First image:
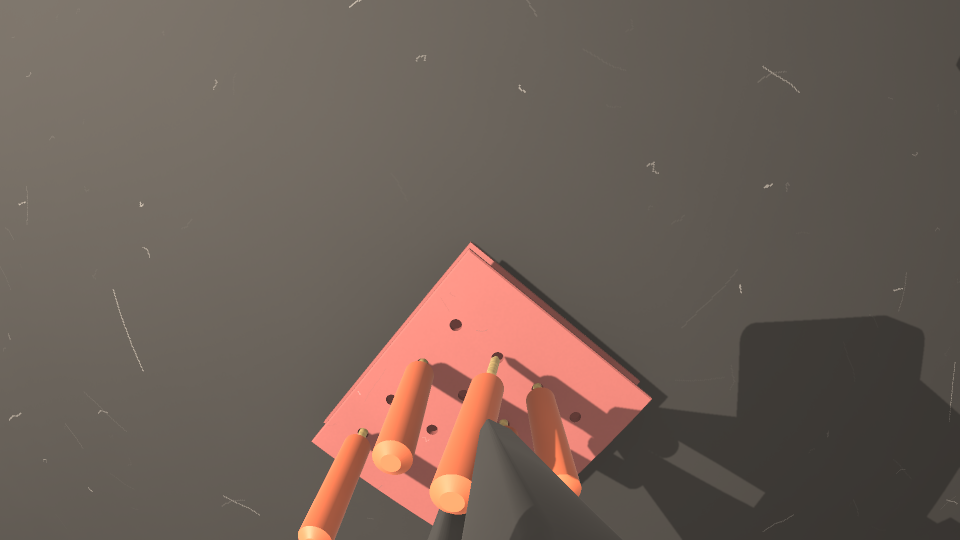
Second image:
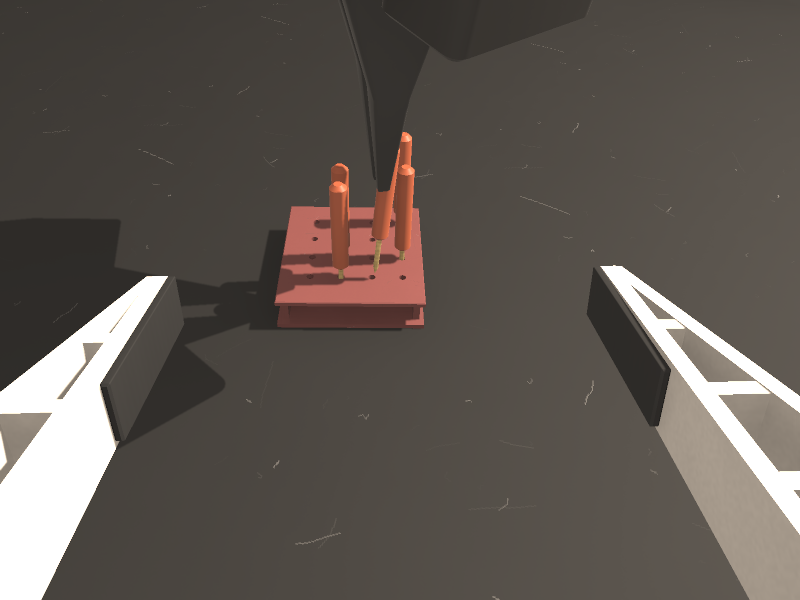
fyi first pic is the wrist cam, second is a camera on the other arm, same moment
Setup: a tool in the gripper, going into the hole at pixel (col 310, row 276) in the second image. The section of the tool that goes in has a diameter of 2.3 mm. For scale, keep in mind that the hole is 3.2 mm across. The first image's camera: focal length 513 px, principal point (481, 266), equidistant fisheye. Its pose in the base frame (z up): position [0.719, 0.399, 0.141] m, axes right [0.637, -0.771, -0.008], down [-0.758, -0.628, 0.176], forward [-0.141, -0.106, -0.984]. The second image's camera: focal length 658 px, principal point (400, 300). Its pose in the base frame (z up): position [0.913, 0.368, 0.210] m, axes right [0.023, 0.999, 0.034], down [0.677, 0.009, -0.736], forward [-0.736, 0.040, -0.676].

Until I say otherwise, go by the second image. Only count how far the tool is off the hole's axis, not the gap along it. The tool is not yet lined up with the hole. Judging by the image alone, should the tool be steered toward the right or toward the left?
Toward the left

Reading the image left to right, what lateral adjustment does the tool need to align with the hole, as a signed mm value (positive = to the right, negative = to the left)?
-29 mm

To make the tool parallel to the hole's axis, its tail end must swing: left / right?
Left

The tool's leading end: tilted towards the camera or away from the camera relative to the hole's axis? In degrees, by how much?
Towards, 3.9°

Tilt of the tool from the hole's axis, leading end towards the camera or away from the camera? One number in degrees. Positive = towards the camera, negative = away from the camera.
3.9

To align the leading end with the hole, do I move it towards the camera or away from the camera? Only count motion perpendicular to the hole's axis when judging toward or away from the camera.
Away

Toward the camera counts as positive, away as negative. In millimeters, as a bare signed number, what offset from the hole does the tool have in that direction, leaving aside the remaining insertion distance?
3
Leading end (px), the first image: (496, 356)
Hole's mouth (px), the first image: (575, 417)
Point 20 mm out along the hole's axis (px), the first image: (588, 454)
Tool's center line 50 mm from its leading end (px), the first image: (465, 458)
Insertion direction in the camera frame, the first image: [0.01, -0.18, 0.98]
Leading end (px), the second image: (374, 272)
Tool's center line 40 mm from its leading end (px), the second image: (384, 194)
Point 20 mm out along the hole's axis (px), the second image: (307, 241)
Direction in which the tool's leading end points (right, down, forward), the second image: [-0.13, 0.78, 0.61]
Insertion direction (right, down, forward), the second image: [-0.03, 0.74, 0.68]
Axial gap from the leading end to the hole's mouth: 3 mm
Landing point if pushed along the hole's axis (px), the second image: (374, 278)
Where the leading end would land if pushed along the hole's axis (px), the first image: (496, 351)
